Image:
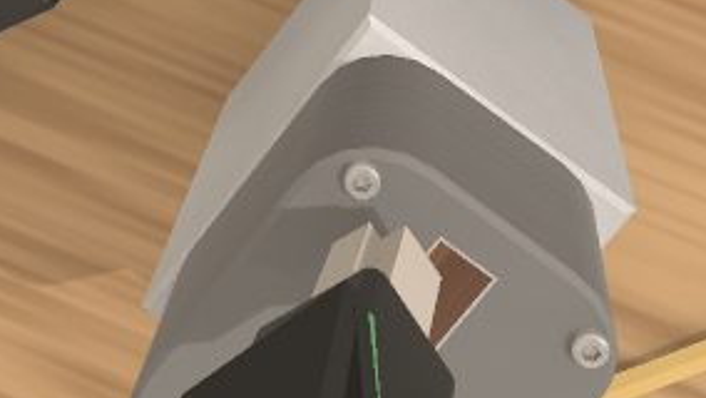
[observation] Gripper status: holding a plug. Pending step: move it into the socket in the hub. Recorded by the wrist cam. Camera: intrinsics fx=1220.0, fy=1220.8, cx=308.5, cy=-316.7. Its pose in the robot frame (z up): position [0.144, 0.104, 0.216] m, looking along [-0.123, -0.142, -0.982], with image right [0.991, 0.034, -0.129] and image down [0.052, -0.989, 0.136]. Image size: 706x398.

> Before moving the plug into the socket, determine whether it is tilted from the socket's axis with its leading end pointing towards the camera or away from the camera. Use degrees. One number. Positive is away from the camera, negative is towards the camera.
4
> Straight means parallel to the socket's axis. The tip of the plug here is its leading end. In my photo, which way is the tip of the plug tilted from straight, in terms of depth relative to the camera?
Away from the camera
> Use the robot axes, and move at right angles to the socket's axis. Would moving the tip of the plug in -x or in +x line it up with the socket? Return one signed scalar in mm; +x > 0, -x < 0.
6.0
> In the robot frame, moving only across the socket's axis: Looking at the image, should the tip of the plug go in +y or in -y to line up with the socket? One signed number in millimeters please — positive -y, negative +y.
5.3
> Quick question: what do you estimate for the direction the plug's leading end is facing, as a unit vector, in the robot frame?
[0.10, -0.06, -0.99]
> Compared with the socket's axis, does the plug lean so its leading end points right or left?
Right
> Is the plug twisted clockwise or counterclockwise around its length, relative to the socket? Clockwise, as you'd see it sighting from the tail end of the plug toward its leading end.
Clockwise
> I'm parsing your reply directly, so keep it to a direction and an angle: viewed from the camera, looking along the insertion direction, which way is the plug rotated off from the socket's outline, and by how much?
clockwise 18°
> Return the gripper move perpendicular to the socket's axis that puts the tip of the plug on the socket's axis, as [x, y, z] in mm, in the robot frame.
[6.0, -5.3, 0.0]
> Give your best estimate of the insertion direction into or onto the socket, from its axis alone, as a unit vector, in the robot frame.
[0.00, 0.00, -1.00]
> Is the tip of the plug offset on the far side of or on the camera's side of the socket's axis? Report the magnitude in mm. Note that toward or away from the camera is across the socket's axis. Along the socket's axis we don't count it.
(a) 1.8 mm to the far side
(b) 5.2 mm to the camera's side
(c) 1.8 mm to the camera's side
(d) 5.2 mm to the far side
b
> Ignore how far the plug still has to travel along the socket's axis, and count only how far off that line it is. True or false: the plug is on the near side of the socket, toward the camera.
True
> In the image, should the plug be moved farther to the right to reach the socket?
Yes
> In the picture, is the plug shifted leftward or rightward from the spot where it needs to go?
It's shifted leftward.
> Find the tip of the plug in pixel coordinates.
(380, 274)
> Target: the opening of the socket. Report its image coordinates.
(434, 298)
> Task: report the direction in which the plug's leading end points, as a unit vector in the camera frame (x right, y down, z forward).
[0.22, -0.07, 0.97]
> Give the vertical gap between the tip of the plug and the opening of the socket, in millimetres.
4.8 mm
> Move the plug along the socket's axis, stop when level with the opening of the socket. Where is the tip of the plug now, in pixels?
(383, 248)
